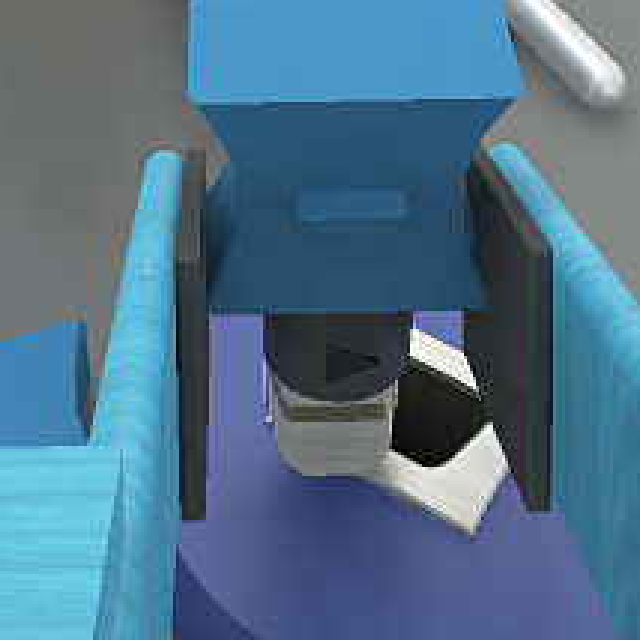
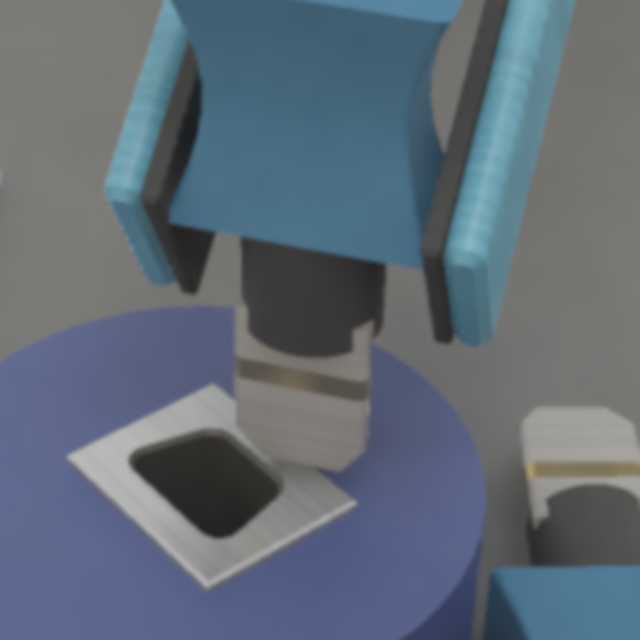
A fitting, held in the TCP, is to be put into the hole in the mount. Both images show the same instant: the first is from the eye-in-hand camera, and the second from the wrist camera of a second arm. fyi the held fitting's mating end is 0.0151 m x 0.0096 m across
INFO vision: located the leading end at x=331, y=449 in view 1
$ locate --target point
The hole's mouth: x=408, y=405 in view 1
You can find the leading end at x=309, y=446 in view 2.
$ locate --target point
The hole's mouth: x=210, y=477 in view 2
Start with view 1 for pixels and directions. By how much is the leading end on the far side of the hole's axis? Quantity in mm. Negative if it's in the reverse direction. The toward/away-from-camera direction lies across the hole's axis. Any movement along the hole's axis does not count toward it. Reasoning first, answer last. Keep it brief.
View 1: leading end at x=331, y=449, hole at x=408, y=405
View 2: leading end at x=309, y=446, hole at x=210, y=477
Let g be the gap along the axis, d the offset away from view 1's camera, and s the offset to the right in view 1
s ≈ -8.5 mm
In view 1 it looks -5.9 mm out along the axis: 0.58 g + 0.81 d + 0.03 s = -5.9
In view 2 it looks 3.3 mm out along the axis: 0.73 g - 0.6 d + 0.32 s = 3.3
Solving: g = 1.6 mm, d = -8.1 mm
Answer: -8.1
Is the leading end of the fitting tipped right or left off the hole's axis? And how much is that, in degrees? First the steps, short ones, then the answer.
Leading end at x=331, y=449
50 mm back along its center line: x=346, y=129
If it were straight, that would be at x=346, y=129
The difference has a component of 0.0 px left
At about 10.85 px/mm, that's 0.0 / 10.85 = 0.0 mm
Its rear end leans asin(0.0 / 50) = 0° that way
Answer: 0°
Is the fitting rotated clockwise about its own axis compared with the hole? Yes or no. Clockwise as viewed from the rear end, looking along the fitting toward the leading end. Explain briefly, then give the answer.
Across its leading end, its midline runs from x=289, y=450 to x=373, y=448
Matched to the hole, that would run from x=295, y=429 to x=368, y=470
So it's rolled about 34° counterclockwise
Answer: no
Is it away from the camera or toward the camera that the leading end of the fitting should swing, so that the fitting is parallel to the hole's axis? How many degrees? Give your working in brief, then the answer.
Leading end at x=331, y=449
50 mm back along its center line: x=346, y=129
If it were straight, that would be at x=346, y=129
The difference has a component of 0.0 px toward the camera
At about 7.62 px/mm, that's 0.0 / 7.62 = 0.0 mm
Its rear end leans asin(0.0 / 50) = 0° that way
Answer: 0°
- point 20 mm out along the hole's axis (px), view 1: x=419, y=294
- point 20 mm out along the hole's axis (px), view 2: x=207, y=338
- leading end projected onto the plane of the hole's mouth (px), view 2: x=309, y=456
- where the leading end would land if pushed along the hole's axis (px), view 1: x=330, y=457
